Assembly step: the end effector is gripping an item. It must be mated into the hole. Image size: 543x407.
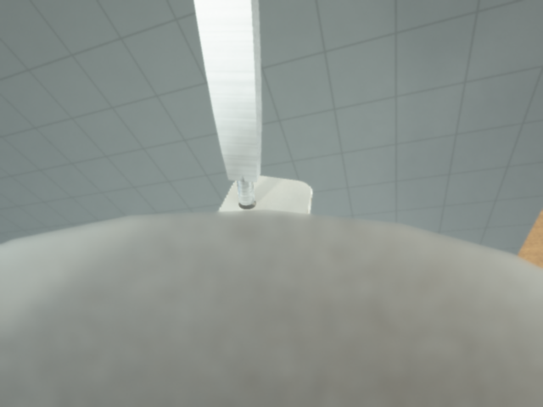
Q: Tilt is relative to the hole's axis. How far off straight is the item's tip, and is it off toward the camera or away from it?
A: 5°, toward the camera
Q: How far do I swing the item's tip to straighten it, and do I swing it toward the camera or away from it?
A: 5°, away from the camera
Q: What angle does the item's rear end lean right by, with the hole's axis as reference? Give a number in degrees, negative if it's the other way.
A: -1
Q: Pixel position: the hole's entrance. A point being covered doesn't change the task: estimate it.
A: (247, 203)
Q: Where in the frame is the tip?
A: (246, 201)
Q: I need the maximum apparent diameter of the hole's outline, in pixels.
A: 18
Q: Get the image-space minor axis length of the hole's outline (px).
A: 11
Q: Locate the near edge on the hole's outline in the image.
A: (247, 209)
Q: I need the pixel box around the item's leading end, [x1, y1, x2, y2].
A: [239, 196, 254, 205]
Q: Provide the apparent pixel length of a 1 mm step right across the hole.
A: 4.2
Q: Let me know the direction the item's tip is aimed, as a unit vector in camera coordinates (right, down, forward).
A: [0.04, 0.81, 0.59]
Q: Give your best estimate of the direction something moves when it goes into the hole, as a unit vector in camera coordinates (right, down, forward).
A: [0.00, 0.75, 0.66]
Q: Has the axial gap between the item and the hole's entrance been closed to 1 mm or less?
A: Yes
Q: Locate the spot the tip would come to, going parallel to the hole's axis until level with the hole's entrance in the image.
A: (247, 203)
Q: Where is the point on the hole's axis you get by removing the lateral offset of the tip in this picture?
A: (247, 201)
